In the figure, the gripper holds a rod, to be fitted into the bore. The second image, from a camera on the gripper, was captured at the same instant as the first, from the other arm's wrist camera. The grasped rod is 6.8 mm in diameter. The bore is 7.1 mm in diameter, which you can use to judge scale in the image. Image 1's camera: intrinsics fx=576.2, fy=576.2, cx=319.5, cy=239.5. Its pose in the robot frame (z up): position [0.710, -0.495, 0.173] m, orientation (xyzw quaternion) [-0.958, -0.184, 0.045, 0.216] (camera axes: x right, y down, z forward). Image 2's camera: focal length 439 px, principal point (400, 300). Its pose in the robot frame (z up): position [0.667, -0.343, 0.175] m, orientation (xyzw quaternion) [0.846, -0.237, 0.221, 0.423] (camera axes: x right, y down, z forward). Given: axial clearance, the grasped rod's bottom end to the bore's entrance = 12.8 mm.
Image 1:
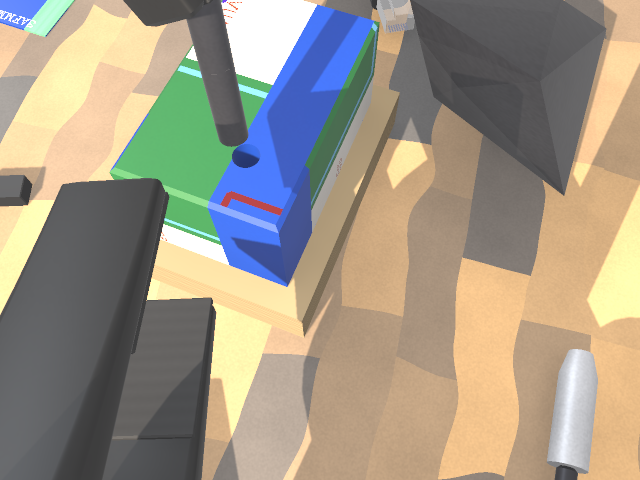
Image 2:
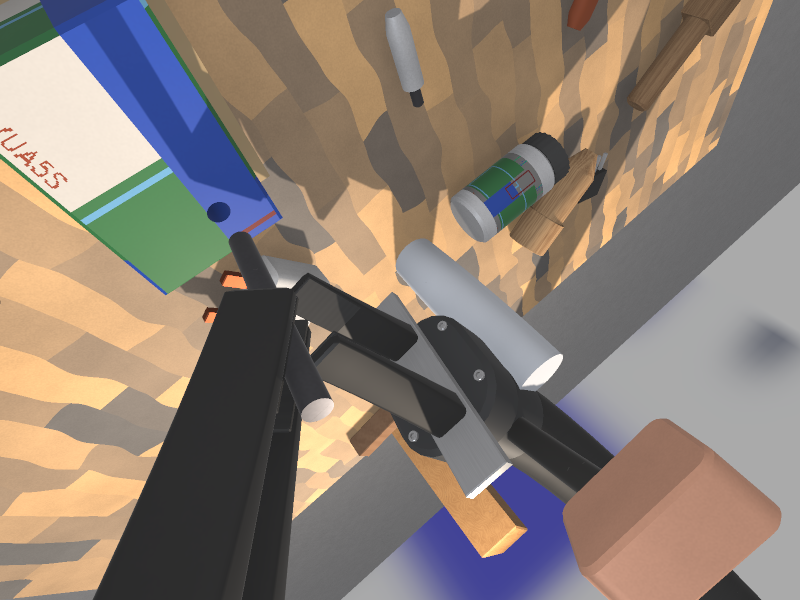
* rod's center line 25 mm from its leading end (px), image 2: (262, 290)
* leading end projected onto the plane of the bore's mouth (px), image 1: (241, 166)
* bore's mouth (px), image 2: (218, 212)
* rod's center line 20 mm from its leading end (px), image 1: (216, 63)
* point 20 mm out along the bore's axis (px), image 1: (234, 103)
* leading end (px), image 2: (240, 241)
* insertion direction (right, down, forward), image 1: [0.01, 0.43, 0.90]
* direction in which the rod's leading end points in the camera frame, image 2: [-0.47, -0.59, 0.66]
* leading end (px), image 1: (233, 135)
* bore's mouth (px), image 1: (246, 155)
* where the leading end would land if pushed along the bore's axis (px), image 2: (225, 219)
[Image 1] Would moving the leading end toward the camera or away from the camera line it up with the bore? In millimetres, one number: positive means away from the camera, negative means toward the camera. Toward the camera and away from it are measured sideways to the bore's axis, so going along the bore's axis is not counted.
2.8
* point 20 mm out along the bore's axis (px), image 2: (243, 248)
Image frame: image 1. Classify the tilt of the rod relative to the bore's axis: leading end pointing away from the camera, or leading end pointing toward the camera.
toward
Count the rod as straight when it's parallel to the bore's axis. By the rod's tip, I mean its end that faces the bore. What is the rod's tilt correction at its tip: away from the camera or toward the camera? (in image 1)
The tip needs 8.8° away from the camera.
